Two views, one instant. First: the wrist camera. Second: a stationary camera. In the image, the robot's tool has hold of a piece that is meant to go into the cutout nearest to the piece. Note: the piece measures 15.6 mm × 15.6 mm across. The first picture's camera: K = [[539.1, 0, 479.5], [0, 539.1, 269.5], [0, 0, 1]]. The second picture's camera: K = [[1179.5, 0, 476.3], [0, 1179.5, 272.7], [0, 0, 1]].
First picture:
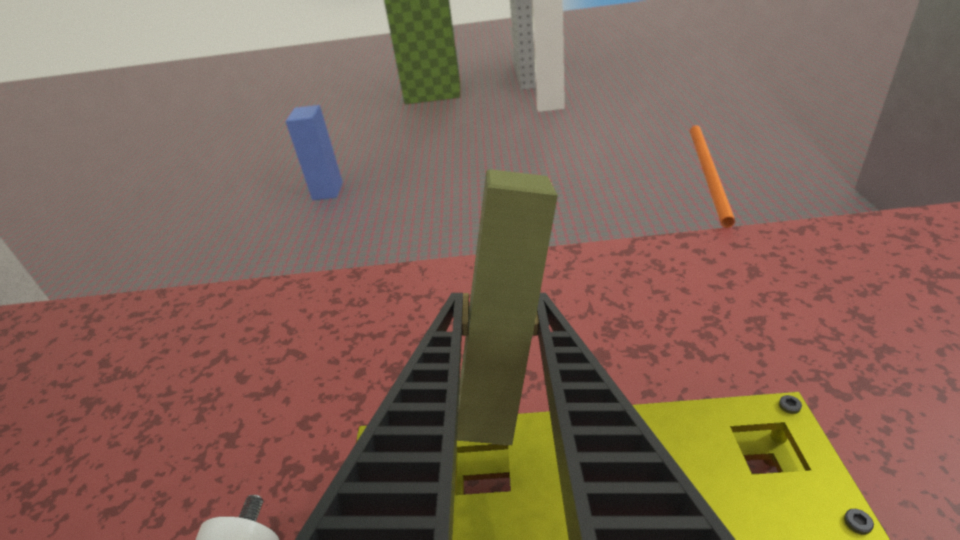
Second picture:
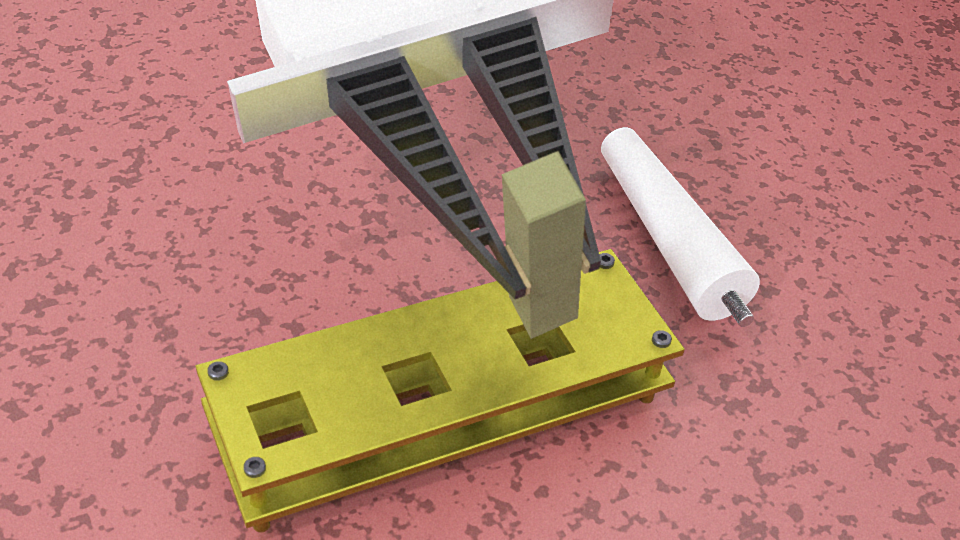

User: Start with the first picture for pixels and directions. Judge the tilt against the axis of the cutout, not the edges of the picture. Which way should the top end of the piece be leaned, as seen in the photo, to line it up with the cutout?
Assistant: Left
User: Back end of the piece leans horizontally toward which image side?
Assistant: Right
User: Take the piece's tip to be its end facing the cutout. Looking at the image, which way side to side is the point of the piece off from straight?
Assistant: Left
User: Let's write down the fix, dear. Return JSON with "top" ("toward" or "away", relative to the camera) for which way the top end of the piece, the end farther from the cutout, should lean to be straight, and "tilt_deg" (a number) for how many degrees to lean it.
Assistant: {"top": "toward", "tilt_deg": 12}
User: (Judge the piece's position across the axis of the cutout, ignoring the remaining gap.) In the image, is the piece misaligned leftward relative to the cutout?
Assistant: No
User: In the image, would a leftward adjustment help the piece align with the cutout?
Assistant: Yes
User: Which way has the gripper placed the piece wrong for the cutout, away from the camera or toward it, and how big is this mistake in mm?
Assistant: Away from the camera, 1.5 mm.
